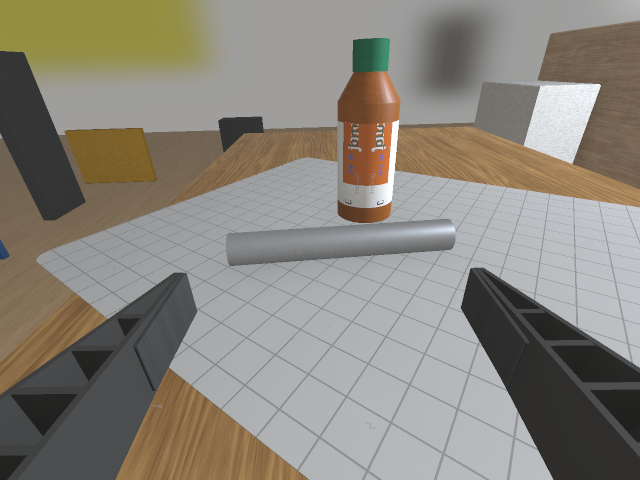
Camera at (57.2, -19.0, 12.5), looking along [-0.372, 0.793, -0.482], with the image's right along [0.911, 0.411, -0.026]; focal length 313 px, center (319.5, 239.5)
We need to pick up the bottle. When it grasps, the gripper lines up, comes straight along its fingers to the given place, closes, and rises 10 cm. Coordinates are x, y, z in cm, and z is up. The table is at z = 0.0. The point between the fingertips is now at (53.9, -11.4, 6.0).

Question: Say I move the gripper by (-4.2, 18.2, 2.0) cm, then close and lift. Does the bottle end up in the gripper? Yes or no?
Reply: No

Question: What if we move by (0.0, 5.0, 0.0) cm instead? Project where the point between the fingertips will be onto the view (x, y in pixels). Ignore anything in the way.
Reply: (370, 227)

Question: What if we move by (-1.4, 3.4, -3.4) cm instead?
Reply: (329, 298)

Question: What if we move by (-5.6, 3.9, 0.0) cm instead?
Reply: (253, 218)

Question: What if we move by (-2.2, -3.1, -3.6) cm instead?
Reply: (232, 414)
